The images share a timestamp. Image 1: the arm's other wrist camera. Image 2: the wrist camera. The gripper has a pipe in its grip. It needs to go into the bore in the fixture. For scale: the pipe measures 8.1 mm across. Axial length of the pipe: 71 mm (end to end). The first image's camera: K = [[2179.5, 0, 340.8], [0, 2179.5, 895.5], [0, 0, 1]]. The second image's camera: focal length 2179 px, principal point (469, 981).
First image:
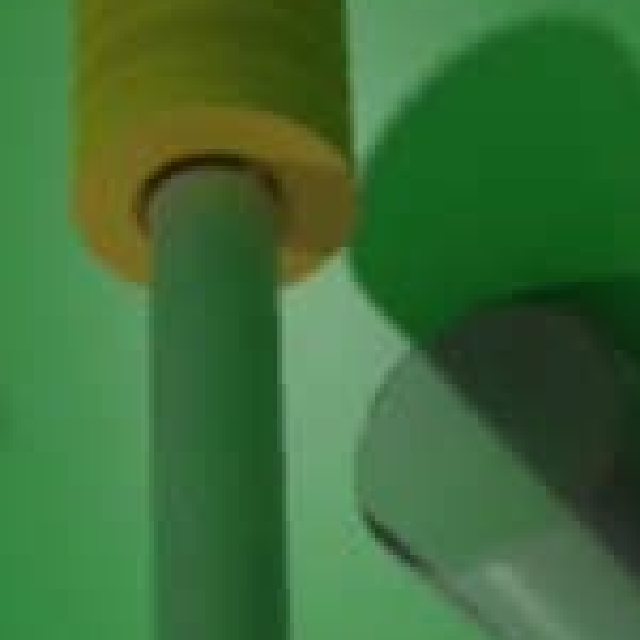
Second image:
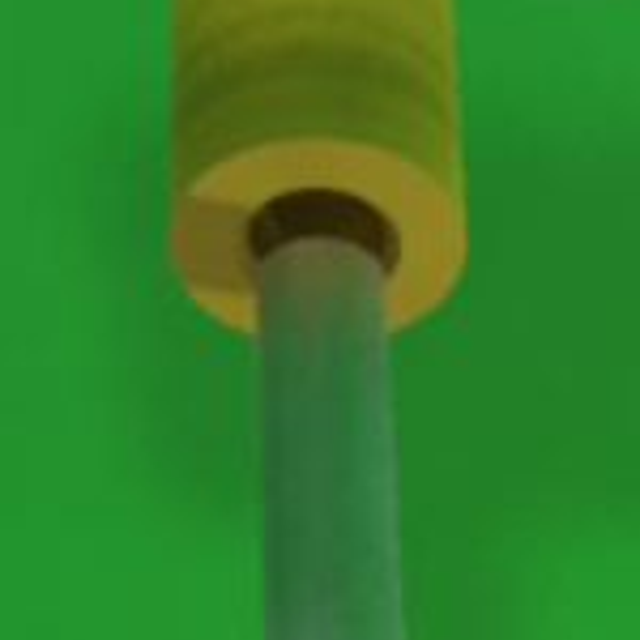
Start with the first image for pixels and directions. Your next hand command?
Shift the pipe 1 mm away from the camera. Then guide it straight in.
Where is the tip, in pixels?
(213, 211)
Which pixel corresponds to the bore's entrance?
(214, 209)
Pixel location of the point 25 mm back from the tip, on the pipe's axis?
(219, 552)
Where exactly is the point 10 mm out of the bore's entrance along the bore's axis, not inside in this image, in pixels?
(218, 337)
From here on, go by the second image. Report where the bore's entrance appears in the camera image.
(317, 248)
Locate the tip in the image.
(320, 282)
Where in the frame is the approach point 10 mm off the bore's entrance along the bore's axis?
(321, 379)
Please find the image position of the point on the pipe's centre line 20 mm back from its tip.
(330, 552)
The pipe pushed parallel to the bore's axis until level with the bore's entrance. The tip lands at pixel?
(319, 264)
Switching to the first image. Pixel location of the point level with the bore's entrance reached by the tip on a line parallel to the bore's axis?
(212, 193)
